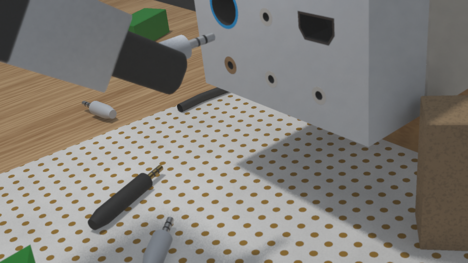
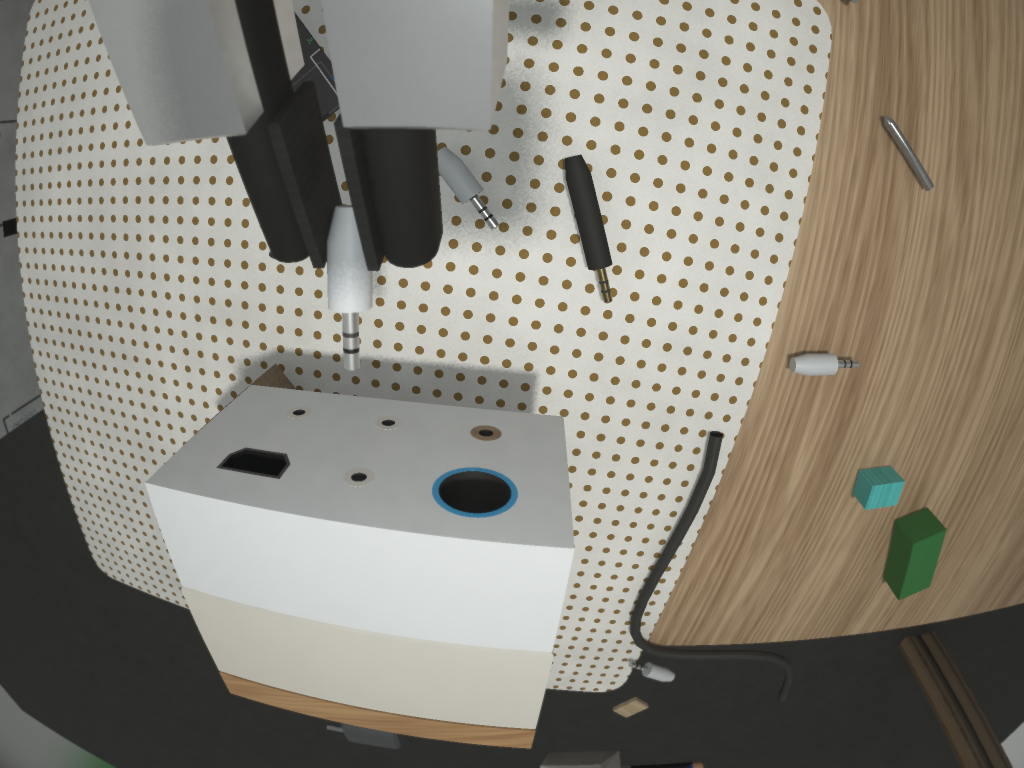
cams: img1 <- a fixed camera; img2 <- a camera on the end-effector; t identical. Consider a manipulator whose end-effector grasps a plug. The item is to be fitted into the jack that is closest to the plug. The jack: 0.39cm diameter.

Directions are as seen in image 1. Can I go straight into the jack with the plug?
Yes. It's lined up and straight, so push it straight in.
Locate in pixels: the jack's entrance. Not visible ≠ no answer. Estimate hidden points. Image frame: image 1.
(265, 16)
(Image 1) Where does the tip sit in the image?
(213, 36)
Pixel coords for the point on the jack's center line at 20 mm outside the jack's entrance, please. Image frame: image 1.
(229, 30)
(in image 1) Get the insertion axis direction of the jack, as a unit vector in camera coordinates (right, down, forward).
[0.76, -0.37, 0.53]
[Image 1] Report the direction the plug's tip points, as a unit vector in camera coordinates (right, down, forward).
[0.76, -0.37, 0.53]
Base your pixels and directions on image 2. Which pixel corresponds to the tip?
(352, 369)
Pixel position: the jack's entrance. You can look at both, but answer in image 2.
(358, 477)
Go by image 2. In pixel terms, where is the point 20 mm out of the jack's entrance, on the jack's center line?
(353, 402)
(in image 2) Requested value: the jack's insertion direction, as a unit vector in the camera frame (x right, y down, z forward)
[-0.08, 0.91, 0.40]
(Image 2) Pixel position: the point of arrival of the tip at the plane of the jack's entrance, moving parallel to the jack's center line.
(358, 477)
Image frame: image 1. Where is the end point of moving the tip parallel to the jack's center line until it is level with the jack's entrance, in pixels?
(265, 16)
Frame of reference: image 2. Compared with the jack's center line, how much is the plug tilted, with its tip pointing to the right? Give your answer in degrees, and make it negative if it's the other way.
0
